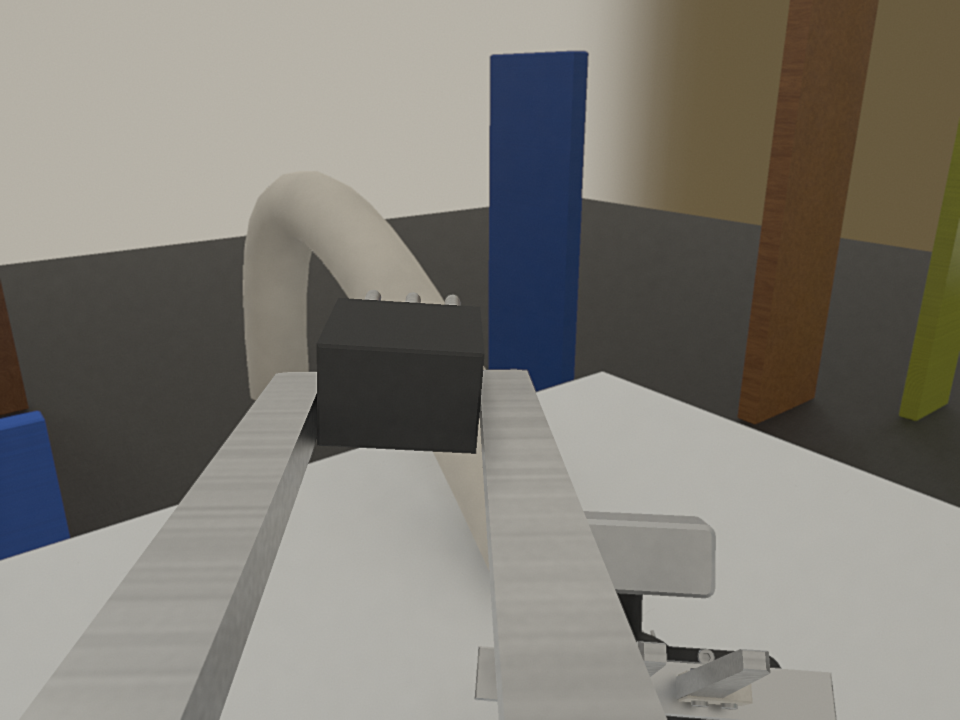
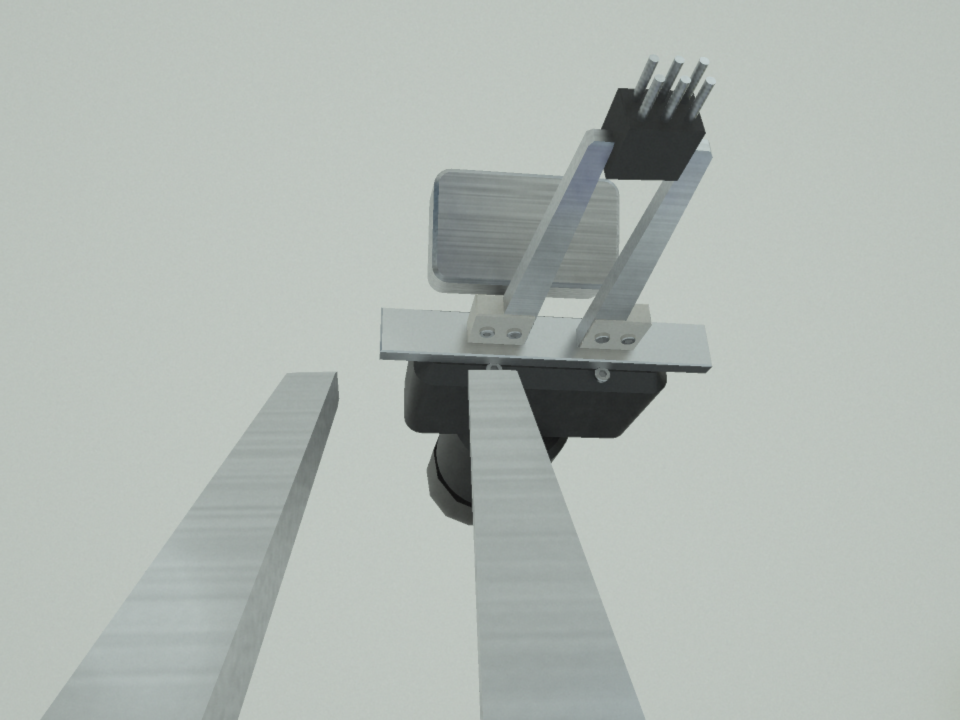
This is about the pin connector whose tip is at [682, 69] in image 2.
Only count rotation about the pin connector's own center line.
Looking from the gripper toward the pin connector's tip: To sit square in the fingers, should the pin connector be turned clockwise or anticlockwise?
anticlockwise
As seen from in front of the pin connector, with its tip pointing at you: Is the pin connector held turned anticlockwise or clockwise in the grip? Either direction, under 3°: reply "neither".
anticlockwise
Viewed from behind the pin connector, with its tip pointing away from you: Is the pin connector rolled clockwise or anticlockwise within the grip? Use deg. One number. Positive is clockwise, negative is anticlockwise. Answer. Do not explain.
4
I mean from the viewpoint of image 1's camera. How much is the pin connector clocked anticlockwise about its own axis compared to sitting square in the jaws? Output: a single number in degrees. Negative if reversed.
-4
